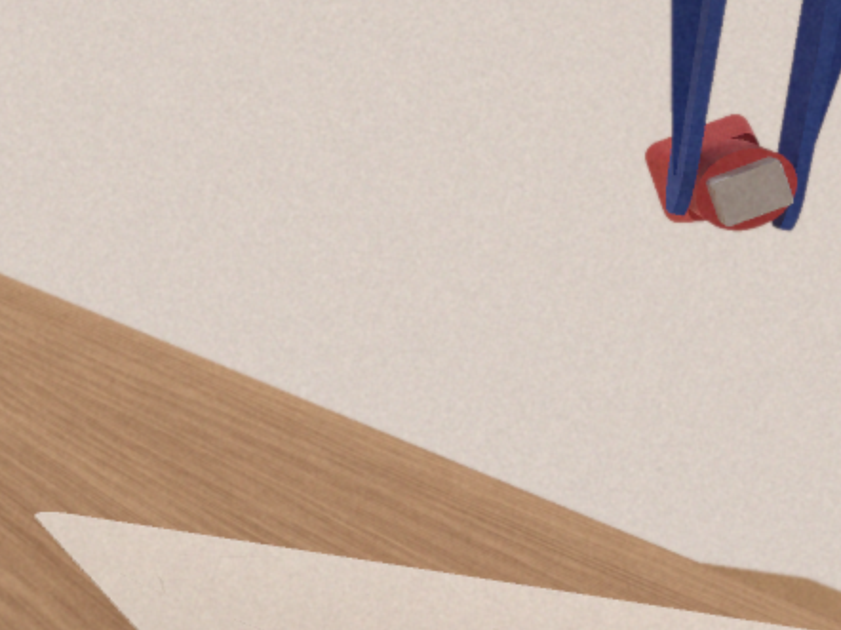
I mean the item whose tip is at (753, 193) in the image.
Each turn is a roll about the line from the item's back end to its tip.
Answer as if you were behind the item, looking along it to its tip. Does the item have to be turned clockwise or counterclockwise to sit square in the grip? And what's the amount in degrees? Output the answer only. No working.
Counterclockwise, 28 degrees
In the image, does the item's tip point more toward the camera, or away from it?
Toward
